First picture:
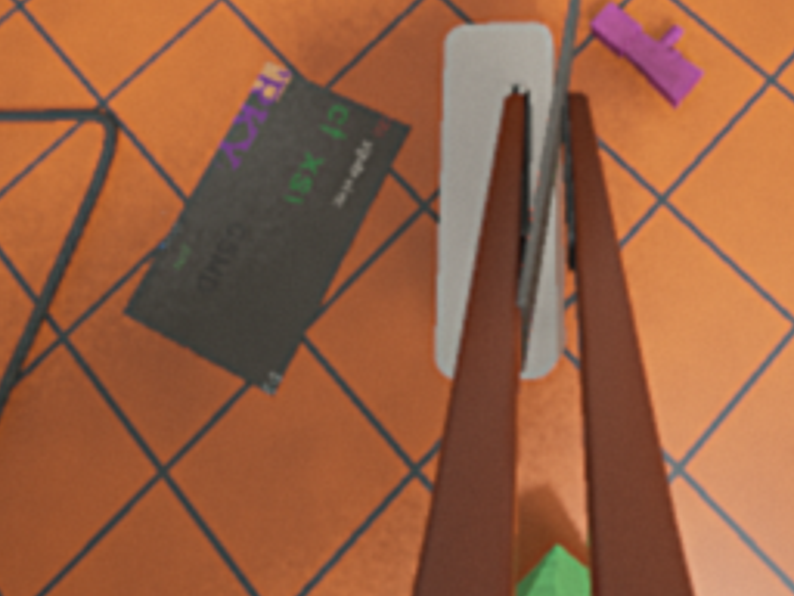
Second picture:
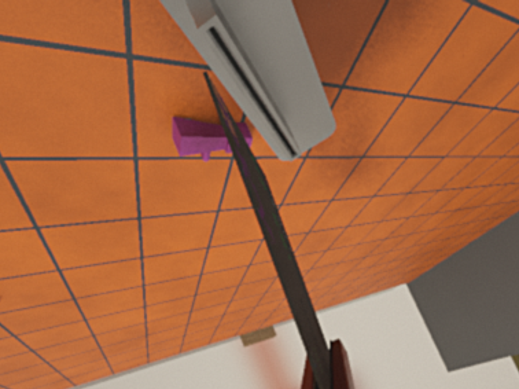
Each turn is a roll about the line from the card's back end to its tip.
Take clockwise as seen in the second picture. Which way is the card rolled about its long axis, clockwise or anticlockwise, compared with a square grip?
Clockwise
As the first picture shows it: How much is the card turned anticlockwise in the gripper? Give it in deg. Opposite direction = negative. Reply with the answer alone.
-10
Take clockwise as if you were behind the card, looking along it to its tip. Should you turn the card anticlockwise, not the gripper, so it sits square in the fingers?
Yes
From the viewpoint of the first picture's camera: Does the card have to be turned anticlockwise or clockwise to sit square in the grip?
Anticlockwise
